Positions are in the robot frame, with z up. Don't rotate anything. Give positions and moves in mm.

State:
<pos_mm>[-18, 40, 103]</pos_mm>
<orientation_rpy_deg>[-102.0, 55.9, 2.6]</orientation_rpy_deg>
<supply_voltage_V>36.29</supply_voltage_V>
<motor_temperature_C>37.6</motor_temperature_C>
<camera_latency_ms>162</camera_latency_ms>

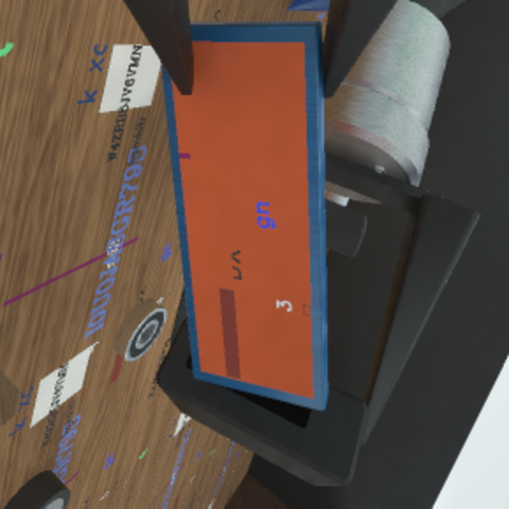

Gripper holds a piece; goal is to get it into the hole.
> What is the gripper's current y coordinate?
40
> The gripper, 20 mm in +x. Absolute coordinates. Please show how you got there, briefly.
Now at [-18, 40, 103]
Move by [20, 0, 0]
x: -18 + 20 = 2
y: 40 + 0 = 40
z: 103 + 0 = 103
=> [2, 40, 103]
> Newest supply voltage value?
36.29 V
